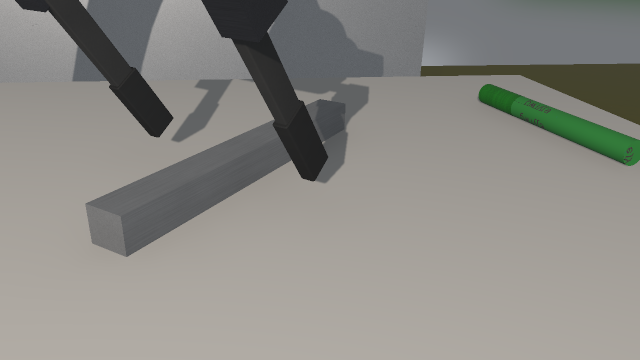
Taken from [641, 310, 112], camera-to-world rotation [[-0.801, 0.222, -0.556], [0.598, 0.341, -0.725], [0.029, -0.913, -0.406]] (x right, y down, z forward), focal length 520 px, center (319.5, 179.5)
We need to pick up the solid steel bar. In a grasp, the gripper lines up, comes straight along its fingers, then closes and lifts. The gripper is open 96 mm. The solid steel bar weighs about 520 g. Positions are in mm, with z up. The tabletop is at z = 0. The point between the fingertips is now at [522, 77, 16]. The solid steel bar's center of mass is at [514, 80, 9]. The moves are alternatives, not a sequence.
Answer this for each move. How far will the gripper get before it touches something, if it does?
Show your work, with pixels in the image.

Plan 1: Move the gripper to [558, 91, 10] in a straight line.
Path of the gripper's tip: [231, 145] to [178, 180]
Height above the table: 16 mm to 10 mm
Nothing is in the way.
Answer: All the way

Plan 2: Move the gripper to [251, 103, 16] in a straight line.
Path of the gripper's tip: [231, 145] to [559, 90]
Height above the table: 16 mm to 16 mm
After 91 mm, a finger hits the solid steel bar at [307, 104].
Answer: About 91 mm

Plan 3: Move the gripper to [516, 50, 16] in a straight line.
Path of the gripper's tip: [231, 145] to [219, 129]
Height above the table: 16 mm to 16 mm
Nothing is in the way.
Answer: All the way

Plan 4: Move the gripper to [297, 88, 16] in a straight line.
Path of the gripper's tip: [231, 145] to [506, 94]
Height above the table: 16 mm to 16 mm
After 98 mm, a finger hits the solid steel bar at [313, 102].
Answer: About 98 mm

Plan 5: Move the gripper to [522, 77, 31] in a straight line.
Path of the gripper's tip: [231, 145] to [230, 117]
Height above the table: 16 mm to 31 mm
Nothing is in the way.
Answer: All the way
